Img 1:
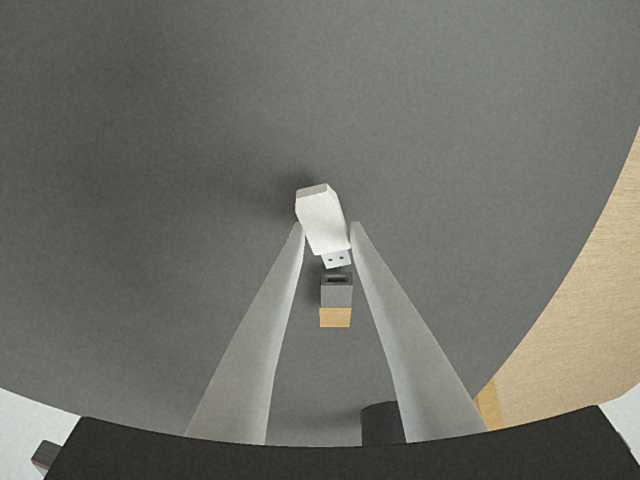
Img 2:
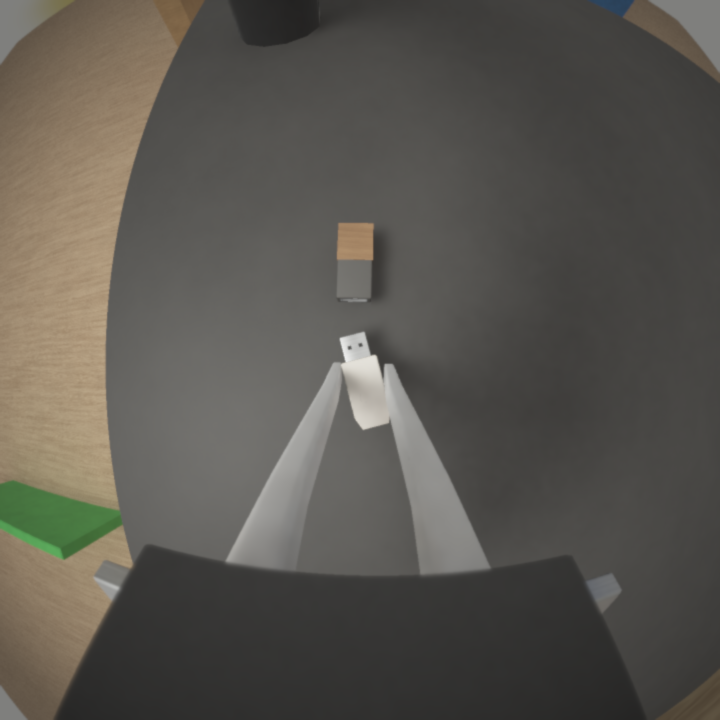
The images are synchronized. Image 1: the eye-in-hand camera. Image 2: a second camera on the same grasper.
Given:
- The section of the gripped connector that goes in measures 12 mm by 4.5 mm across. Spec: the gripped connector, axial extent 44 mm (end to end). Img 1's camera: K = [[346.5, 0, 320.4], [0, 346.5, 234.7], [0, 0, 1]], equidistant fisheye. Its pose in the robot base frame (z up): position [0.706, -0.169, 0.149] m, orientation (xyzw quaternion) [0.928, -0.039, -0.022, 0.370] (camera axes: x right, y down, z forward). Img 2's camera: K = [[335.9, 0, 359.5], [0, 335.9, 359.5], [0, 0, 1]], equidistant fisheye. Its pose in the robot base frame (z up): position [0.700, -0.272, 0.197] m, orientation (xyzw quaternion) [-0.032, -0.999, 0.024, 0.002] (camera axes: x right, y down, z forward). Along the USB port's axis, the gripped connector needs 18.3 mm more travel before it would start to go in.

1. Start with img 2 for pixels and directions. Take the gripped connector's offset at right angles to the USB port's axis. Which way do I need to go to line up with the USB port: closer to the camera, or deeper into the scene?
Deeper into the scene.

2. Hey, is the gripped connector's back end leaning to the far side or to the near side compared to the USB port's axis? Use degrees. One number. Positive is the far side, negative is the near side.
-1

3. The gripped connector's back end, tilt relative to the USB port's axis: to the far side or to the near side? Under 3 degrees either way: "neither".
neither

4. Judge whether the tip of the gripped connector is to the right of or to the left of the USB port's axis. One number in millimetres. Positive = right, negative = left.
-0.4

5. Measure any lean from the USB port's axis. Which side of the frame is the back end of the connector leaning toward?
Right

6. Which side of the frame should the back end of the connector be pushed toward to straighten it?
Left
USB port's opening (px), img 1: (336, 278)
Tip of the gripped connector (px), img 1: (338, 263)
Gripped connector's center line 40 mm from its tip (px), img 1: (314, 198)
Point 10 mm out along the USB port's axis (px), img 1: (337, 266)
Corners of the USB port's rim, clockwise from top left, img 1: (324, 275), (348, 275), (348, 282), (324, 282)
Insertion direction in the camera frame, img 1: [0.00, 0.73, 0.69]
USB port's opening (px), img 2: (353, 300)
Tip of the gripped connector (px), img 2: (352, 335)
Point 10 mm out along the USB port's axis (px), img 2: (353, 319)
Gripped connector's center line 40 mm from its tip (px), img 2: (373, 416)
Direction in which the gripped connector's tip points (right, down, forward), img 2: [-0.25, -0.97, 0.05]
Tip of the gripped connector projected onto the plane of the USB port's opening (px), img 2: (353, 297)
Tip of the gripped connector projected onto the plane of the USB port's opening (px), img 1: (337, 286)

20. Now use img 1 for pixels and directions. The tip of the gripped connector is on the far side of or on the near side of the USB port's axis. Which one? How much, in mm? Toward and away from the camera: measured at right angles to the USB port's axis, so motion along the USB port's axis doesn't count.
Near side, 5.2 mm

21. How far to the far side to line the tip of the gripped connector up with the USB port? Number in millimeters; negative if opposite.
5.2
